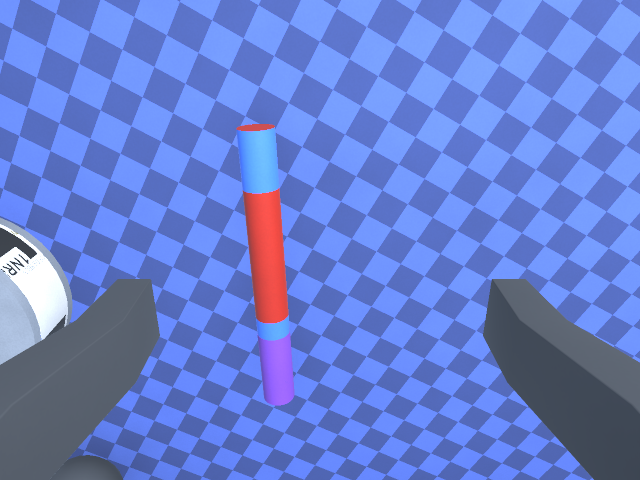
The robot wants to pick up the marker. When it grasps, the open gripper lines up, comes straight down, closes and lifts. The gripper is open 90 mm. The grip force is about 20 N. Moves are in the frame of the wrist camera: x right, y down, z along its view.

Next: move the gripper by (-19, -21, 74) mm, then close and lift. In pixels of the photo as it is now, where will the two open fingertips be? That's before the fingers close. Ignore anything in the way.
(170, 235) and (382, 235)

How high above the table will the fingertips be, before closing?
21 mm

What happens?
The fingers miss it, and close on air.

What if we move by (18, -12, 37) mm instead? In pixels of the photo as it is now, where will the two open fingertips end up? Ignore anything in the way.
(244, 257) and (503, 257)

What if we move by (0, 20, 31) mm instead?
(187, 353) and (455, 353)

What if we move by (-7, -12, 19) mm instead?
(153, 260) and (442, 260)

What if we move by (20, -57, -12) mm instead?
(219, 82) and (584, 82)

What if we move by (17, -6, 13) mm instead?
(226, 281) and (527, 281)
